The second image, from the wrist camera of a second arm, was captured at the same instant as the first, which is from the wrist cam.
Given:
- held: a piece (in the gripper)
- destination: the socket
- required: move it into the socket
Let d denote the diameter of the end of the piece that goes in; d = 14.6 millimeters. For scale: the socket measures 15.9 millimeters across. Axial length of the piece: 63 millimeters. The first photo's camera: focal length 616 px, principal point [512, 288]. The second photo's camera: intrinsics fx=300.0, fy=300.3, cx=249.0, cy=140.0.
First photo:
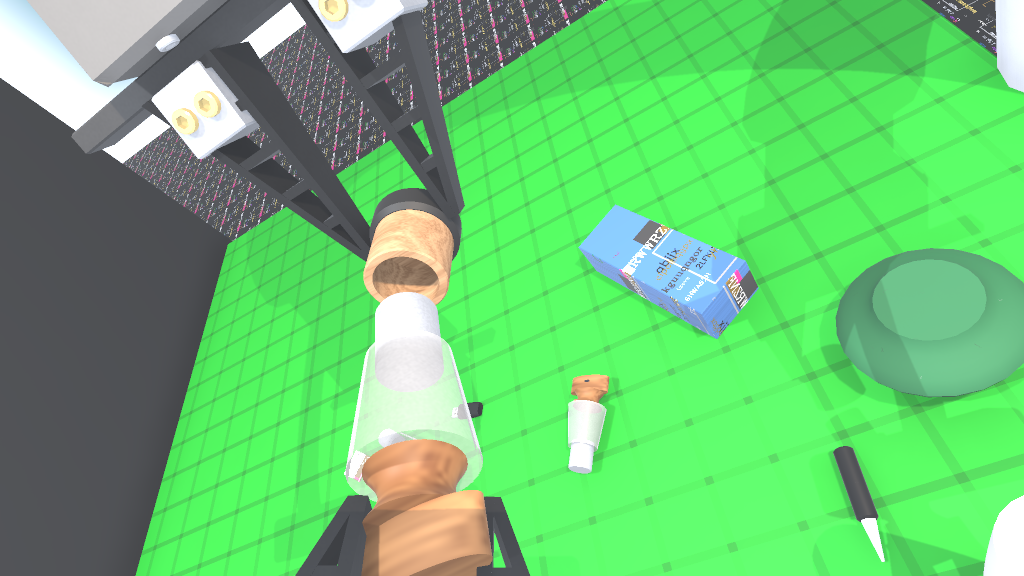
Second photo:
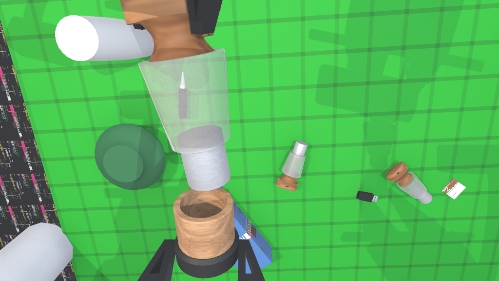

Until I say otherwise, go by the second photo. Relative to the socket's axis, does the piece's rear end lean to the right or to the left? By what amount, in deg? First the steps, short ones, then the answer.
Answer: Tip at [209, 180]
50 mm back along its center line: [175, 25]
If it were straight, that would be at [197, 23]
The difference has a component of 22.7 px to the left
At about 3.7 px/mm, that's 22.7 / 3.7 = 6.1 mm
Its rear end leans asin(6.1 / 50) = 7° that way, so its tip points to the right
=> 7° left

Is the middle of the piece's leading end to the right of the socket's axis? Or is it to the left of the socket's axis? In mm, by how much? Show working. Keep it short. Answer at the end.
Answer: Tip at [209, 180], socket at [203, 202]
Gap along the axis ≈ 6.0 mm
Pushed straight in, it lands at [211, 195]
Its miss has a component of 8.0 px to the right
Scale that way ≈ 2.95 px/mm
Offset = 8.0 / 2.95 = 2.7 mm
=> 2.7 mm right

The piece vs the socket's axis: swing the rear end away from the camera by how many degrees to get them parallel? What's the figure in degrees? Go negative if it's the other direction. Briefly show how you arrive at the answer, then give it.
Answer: If it were straight, the piece would be seen about 57° from end-on
It's seen about 64° from end-on
Its rear end leans 64 - 57 = 7° further from the camera, so its tip points nearer to the camera
=> -7

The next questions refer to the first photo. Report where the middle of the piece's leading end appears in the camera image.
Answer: [406, 313]

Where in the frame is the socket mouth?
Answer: [406, 282]

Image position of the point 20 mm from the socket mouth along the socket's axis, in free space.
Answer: [393, 345]

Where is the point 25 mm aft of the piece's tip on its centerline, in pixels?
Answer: [411, 398]

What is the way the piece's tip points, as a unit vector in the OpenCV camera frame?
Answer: [-0.16, -0.67, 0.73]

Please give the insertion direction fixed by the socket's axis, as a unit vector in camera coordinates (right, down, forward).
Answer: [0.01, -0.67, 0.74]

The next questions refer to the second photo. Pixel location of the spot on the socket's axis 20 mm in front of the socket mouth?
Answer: [198, 149]

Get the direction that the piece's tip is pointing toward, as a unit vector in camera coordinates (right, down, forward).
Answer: [0.15, 0.93, 0.35]

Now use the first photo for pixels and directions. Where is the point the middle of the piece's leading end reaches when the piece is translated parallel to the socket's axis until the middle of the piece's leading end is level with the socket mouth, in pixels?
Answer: [410, 296]
